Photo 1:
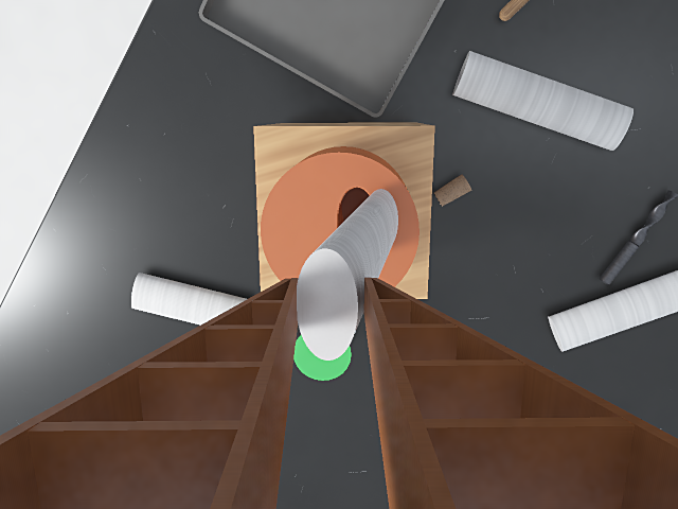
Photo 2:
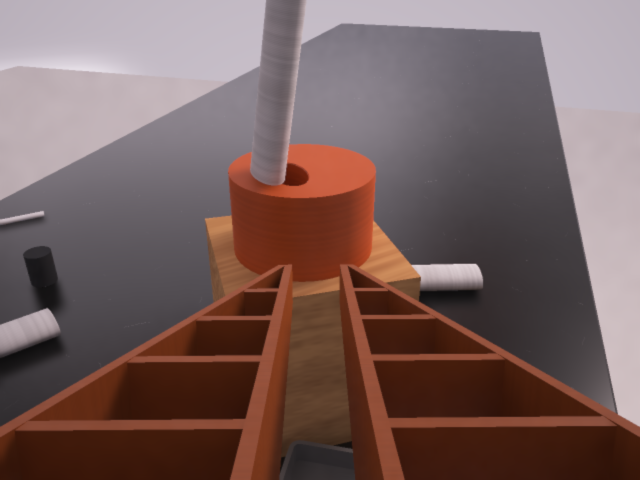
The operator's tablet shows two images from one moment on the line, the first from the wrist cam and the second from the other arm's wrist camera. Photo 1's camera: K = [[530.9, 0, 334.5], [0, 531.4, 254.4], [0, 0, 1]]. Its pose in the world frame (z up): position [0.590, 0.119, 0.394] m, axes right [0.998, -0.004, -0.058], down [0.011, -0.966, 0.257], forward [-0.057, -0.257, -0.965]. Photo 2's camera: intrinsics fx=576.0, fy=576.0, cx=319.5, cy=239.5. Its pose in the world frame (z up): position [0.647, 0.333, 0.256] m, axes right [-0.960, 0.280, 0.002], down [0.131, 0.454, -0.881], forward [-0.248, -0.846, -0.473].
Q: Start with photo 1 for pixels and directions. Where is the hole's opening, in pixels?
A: (356, 221)
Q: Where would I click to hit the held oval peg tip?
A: (380, 221)
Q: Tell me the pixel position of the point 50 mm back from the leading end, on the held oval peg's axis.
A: (365, 245)
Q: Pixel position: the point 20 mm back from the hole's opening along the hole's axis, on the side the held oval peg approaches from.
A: (355, 230)
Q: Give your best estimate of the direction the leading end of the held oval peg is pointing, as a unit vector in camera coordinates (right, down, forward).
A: [0.20, -0.24, 0.95]
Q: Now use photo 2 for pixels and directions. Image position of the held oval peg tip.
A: (267, 173)
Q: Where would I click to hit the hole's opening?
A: (289, 173)
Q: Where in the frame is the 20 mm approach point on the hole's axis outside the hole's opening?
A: (288, 135)
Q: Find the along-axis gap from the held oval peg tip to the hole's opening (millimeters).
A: 1.3 mm
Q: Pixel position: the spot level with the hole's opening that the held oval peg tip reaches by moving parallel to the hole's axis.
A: (267, 176)
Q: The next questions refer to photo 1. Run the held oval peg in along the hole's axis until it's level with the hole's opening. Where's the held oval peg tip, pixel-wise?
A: (380, 220)
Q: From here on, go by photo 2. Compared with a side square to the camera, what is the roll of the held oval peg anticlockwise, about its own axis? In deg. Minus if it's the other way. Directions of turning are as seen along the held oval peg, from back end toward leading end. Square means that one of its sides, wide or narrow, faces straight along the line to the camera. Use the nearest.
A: 14
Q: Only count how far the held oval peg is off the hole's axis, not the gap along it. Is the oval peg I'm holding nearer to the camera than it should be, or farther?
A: It's nearer than it should be.
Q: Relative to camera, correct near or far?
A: Far
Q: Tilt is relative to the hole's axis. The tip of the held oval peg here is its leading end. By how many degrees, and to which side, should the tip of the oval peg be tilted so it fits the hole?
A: 8° to the right
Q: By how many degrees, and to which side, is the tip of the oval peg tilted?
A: 8° to the left
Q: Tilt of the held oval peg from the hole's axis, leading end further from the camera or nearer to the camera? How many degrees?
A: nearer, 1°
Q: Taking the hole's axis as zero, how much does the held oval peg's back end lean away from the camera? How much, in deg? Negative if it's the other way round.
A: 1
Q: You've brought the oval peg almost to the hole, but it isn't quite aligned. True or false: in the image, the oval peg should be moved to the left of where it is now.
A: False
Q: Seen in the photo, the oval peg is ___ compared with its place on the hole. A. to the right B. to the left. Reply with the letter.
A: B
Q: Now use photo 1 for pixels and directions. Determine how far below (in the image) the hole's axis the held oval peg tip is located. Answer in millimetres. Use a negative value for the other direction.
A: -0.4
